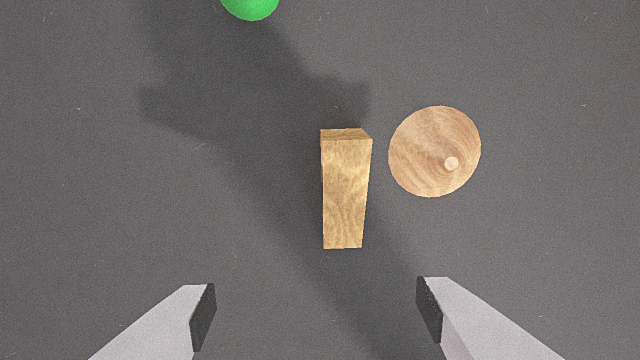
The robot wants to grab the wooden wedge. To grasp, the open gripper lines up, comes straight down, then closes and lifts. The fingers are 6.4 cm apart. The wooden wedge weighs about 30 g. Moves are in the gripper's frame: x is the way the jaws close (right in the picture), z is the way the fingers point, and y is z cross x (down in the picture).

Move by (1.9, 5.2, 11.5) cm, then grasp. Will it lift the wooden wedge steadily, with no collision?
No

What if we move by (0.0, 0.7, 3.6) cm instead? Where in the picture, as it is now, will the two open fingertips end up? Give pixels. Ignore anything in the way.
(239, 258) and (390, 253)

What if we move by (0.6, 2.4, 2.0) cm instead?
(249, 316) and (411, 311)

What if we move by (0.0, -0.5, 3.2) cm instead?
(235, 237) and (393, 232)

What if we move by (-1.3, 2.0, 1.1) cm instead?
(194, 325) and (369, 319)

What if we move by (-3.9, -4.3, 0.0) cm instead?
(59, 166) and (287, 160)
